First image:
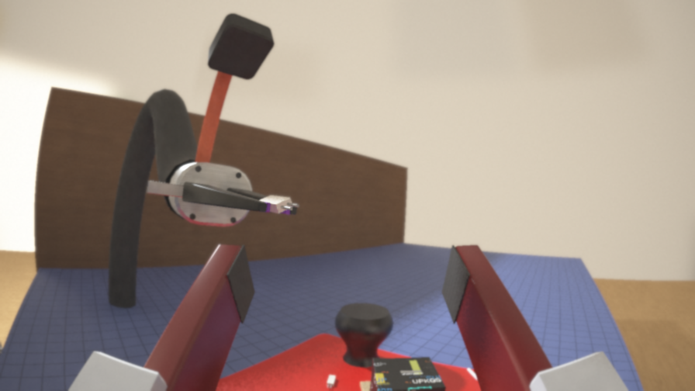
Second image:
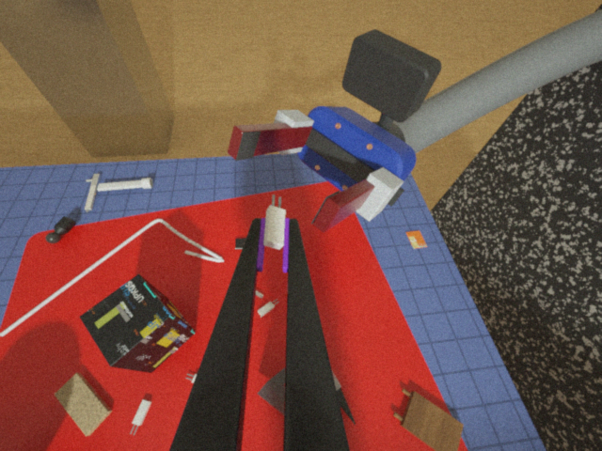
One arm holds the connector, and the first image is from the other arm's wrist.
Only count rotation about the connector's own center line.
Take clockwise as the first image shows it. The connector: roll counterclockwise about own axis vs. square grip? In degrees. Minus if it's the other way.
27
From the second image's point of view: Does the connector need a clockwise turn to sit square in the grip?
no
